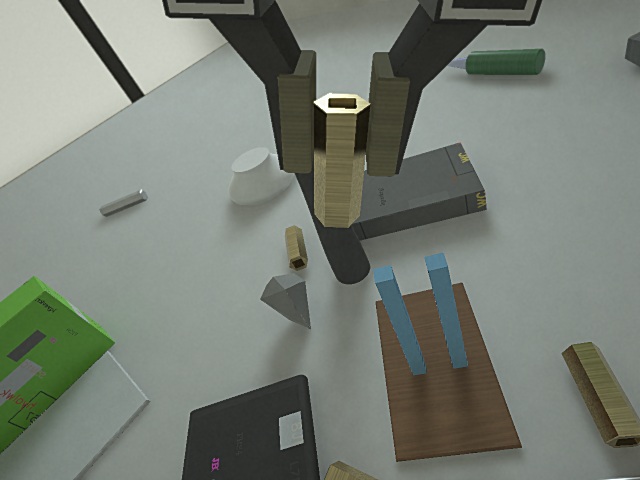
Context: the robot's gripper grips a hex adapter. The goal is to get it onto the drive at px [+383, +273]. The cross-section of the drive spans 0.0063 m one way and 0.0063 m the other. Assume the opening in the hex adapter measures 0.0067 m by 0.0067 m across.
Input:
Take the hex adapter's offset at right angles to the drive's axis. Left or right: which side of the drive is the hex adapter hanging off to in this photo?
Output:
left
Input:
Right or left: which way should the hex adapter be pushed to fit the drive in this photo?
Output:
It should be pushed to the right.
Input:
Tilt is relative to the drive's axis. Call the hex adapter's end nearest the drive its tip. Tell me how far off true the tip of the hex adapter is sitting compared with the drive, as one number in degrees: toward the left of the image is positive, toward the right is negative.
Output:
21°
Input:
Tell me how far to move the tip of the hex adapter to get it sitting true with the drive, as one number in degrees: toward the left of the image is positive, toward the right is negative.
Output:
-21°
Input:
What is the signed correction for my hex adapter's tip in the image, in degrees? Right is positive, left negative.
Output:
21°
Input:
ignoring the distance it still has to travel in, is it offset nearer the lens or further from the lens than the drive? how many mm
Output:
further from the lens, 1.4 mm
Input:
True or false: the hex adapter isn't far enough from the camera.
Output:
False
